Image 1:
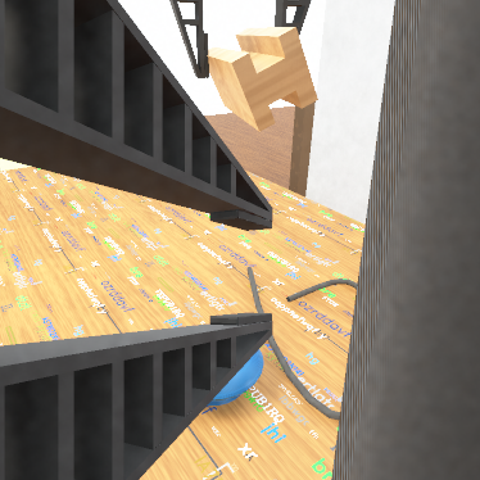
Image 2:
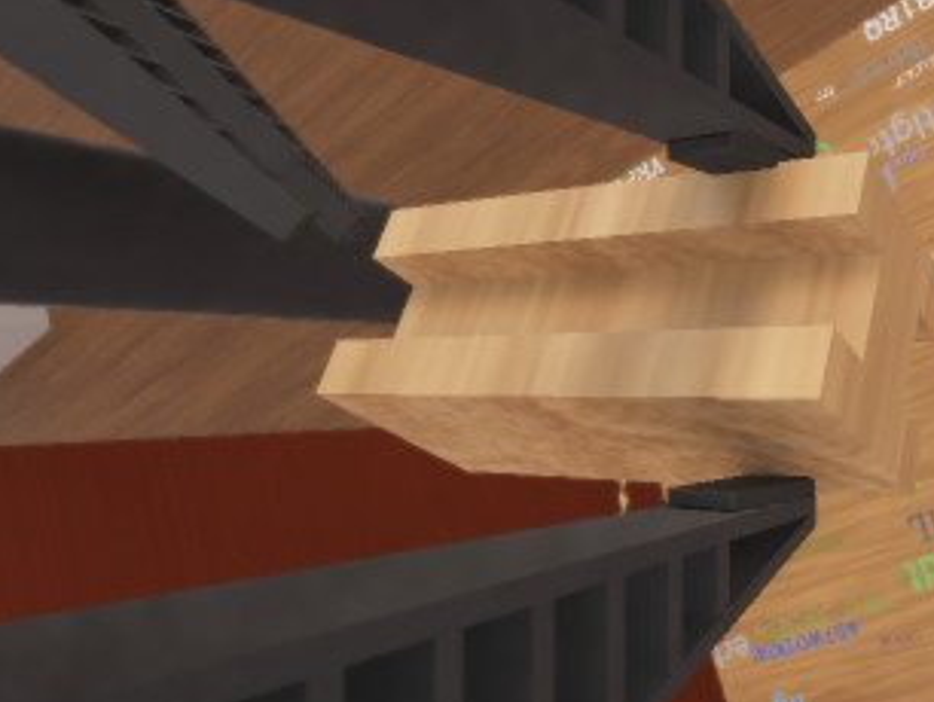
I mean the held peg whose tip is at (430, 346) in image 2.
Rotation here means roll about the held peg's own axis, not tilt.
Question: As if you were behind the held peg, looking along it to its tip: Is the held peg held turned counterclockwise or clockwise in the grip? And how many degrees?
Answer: clockwise, 25.2°

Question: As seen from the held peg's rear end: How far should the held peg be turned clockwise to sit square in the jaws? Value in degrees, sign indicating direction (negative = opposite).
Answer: -25.2

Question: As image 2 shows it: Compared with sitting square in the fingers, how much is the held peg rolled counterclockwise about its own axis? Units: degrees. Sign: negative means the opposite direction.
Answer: -25.2

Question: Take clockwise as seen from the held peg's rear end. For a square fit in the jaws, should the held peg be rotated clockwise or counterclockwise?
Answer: counterclockwise
